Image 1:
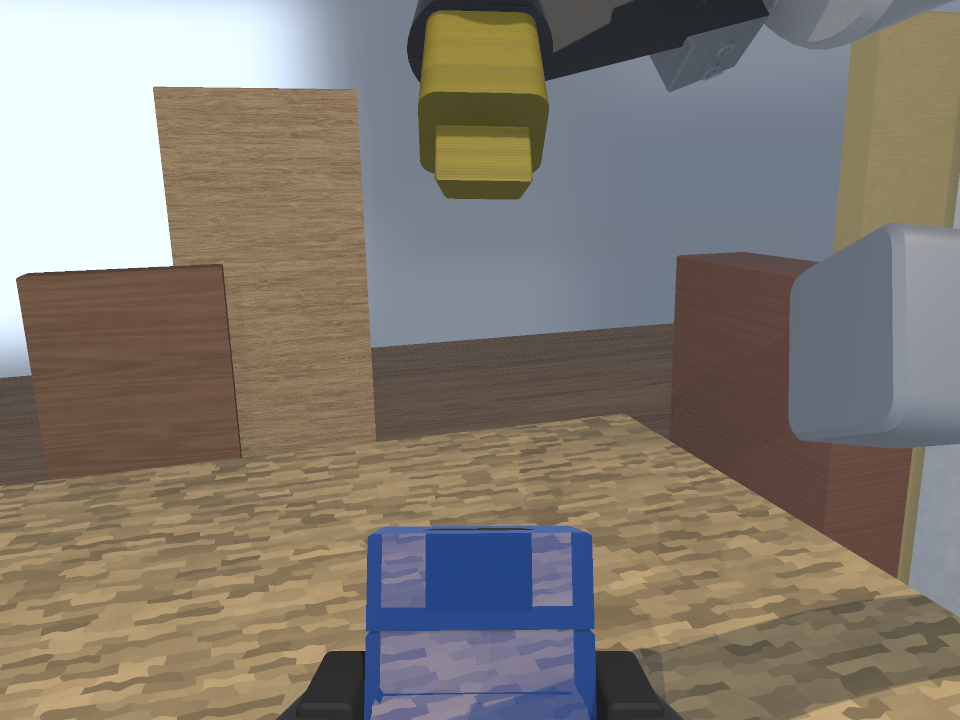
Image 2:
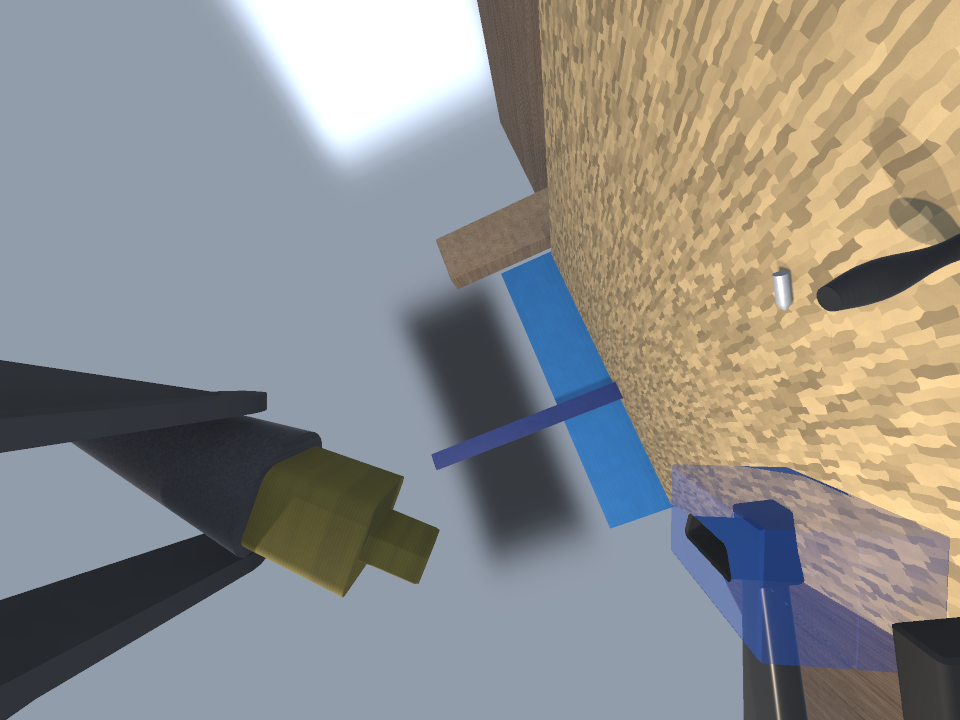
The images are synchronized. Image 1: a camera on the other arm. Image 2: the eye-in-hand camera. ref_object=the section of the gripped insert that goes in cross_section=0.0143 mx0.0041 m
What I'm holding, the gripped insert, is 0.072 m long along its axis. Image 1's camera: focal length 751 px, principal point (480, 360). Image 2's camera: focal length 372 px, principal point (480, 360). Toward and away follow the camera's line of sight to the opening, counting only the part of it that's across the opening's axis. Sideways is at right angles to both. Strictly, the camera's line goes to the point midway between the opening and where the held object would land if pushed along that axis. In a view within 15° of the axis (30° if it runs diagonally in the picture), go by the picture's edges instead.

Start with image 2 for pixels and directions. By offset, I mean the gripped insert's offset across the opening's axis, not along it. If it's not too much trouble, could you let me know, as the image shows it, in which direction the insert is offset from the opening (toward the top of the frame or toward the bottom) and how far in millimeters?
Toward the bottom of the frame, 3.8 mm

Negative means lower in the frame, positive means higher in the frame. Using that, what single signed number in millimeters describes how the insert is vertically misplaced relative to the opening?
-3.8 mm

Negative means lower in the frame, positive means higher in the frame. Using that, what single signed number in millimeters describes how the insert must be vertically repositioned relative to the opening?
+3.8 mm

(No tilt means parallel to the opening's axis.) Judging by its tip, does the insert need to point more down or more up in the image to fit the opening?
up

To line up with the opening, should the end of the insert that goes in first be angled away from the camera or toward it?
toward
